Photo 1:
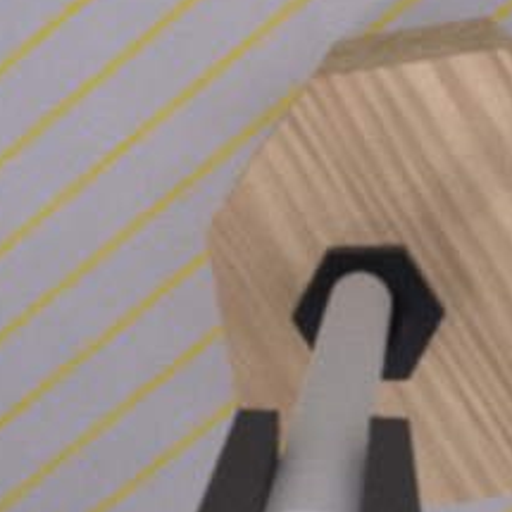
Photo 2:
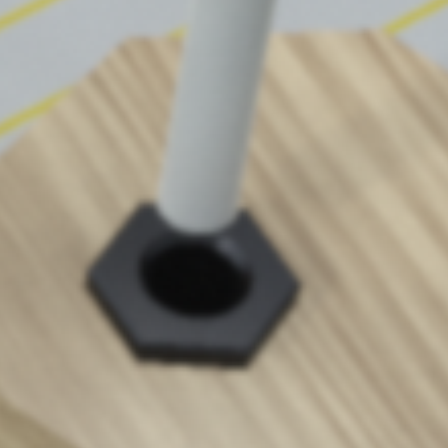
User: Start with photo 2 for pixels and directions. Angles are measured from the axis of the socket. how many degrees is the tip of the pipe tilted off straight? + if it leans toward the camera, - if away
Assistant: +2°
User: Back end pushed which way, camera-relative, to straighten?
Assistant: Toward the camera.
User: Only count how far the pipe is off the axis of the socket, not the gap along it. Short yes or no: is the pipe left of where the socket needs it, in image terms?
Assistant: Yes
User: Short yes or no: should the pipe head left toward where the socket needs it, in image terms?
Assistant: No
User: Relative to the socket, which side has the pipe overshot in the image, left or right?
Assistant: Left
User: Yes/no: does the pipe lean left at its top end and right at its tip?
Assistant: yes
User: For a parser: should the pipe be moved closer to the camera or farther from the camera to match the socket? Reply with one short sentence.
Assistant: It should be moved closer to the camera.
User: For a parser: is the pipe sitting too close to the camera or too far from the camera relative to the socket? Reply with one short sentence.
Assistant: It is too far from the camera.
